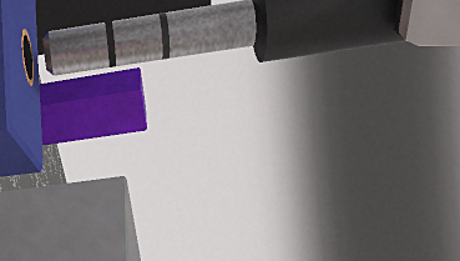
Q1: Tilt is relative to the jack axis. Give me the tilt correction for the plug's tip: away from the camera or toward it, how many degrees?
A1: Away from the camera, 7°
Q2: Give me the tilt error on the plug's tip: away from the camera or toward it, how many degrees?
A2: Toward the camera, 7°
